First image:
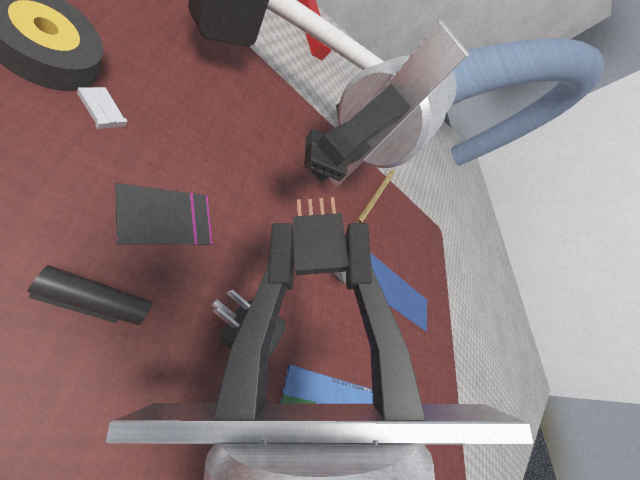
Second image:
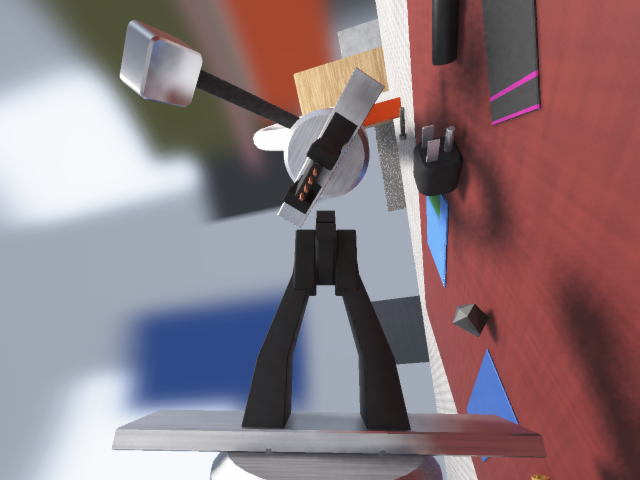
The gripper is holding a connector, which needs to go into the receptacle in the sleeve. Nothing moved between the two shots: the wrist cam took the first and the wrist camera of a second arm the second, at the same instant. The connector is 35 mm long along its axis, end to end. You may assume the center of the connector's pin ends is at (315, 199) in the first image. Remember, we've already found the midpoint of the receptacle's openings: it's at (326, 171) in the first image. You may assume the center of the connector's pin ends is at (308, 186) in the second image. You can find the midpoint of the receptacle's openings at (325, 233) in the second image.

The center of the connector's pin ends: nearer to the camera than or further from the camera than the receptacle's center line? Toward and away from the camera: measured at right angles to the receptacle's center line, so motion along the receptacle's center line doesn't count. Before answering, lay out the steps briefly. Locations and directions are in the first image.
The first image: tip at (315, 199), receptacle at (326, 171)
The second image: tip at (308, 186), receptacle at (325, 233)
Let g be the gap along the axis, d the offset away from the first image's camera, and s the offset to the right in the first image
s ≈ -5.3 mm
In the first image it looks 12.4 mm out along the axis: 0.75 g + 0.66 d + 0.01 s = 12.4
In the second image it looks 24.2 mm out along the axis: 0.5 g - 0.43 d - 0.75 s = 24.2
Solving: g = 28.7 mm, d = -13.7 mm
Answer: nearer
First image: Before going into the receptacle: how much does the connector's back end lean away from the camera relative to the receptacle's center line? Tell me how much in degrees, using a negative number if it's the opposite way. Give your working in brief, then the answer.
If it were straight, the connector would be seen about 54° from end-on
It's seen about 55° from end-on
Its back end leans 55 - 54 = 1° further from the camera, so its tip points nearer to the camera
Answer: 1
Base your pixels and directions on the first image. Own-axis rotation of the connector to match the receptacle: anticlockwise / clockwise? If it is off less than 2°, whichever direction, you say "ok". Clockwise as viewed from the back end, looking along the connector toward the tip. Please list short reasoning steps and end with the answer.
Across its tip, its midline runs from (297, 200) to (333, 198)
Matched to the receptacle, that would run from (299, 195) to (331, 203)
So it's rolled about 30° anticlockwise
Answer: clockwise
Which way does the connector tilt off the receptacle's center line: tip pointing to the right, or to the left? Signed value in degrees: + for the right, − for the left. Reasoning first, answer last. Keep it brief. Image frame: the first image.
Tip at (315, 199)
30 mm back along its center line: (321, 260)
If it were straight, that would be at (314, 260)
The difference has a component of 6.5 px to the right
At about 2.46 px/mm, that's 6.5 / 2.46 = 2.6 mm
Its back end leans asin(2.6 / 30) = 5° that way, so its tip points to the left
Answer: -5
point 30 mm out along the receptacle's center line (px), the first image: (326, 217)
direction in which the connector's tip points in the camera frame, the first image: [-0.08, -0.89, 0.44]
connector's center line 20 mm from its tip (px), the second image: (309, 177)
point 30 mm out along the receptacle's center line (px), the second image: (325, 205)
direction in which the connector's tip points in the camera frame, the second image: [0.01, 0.44, -0.90]
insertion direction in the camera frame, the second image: [-0.02, 0.52, -0.86]
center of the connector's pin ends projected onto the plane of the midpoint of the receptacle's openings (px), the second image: (304, 210)
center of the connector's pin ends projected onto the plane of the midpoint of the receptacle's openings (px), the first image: (316, 152)
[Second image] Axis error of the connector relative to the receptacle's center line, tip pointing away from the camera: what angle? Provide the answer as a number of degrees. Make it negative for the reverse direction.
-5
